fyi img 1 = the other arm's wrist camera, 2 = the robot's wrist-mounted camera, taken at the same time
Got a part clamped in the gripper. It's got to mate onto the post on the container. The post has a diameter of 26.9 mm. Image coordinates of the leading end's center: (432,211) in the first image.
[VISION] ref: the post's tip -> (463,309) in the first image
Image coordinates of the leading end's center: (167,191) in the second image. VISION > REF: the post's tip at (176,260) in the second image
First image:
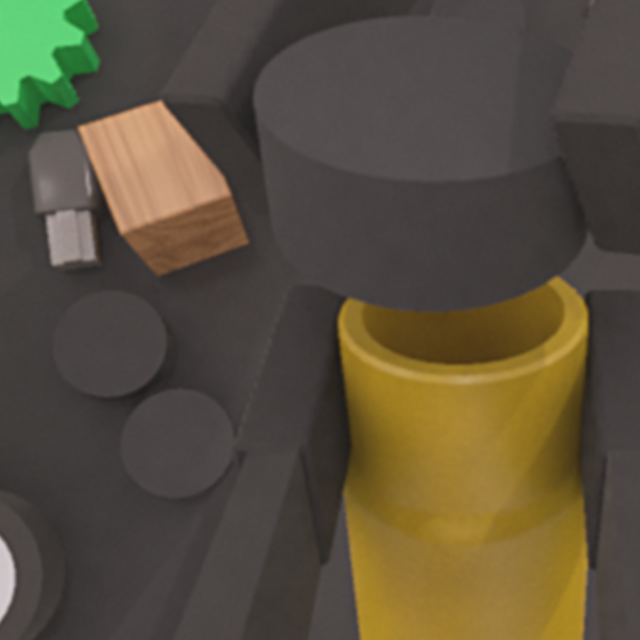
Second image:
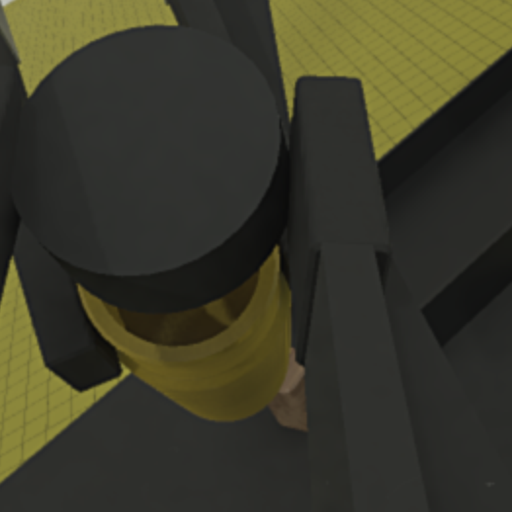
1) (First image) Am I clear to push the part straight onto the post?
Not yet. Swing the part's rear end 2.0 degrees left and 10.3 degrees away from the camera, pivoting on its leading end. Move the part 2.8 mm right and 4.8 mm away from the camera. Then guide it straight on.
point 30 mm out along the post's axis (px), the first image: (456,27)
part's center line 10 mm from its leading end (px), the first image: (432,119)
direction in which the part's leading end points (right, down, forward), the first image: [-0.05, 0.75, 0.66]
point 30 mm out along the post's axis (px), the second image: (144,199)
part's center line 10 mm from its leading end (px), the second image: (147,154)
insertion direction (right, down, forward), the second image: [0.09, 0.35, 0.93]
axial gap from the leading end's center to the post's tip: 13.7 mm
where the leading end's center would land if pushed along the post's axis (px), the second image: (179,219)
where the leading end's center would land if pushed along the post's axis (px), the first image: (438,332)
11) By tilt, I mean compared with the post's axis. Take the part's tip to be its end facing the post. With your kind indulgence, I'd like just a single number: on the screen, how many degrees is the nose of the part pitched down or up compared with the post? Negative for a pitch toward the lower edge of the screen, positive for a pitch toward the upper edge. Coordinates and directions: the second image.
-8.4°
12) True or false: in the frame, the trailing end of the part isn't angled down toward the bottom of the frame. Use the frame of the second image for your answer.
True
